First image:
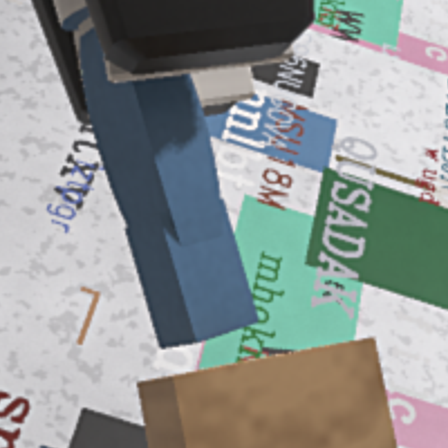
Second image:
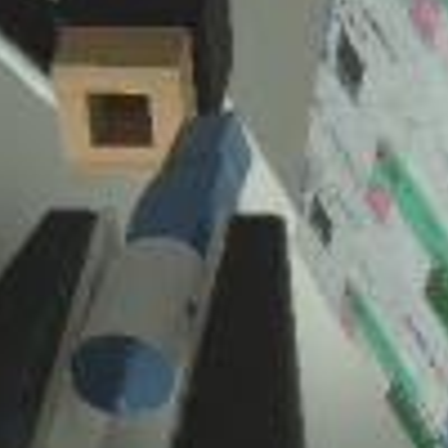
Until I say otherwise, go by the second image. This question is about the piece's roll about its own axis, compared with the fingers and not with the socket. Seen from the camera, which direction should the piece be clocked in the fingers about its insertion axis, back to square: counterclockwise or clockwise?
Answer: clockwise
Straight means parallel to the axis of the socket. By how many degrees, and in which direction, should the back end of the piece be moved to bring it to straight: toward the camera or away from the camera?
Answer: 5°, away from the camera
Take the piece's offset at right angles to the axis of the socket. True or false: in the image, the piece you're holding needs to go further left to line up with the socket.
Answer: True
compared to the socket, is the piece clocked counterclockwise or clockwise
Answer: counterclockwise
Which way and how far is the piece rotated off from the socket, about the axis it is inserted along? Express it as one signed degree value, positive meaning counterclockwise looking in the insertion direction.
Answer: +17°
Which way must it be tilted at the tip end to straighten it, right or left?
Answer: left
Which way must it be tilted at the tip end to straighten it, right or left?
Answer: left
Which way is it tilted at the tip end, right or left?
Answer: right
